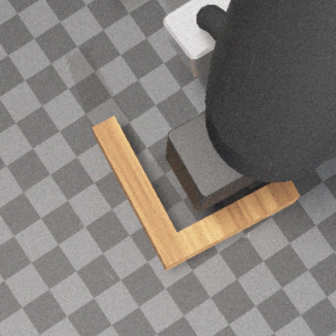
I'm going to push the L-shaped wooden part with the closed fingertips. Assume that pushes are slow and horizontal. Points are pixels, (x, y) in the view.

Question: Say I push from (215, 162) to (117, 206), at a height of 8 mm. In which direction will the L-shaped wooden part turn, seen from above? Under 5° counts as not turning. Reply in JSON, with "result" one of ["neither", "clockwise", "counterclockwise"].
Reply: {"result": "counterclockwise"}
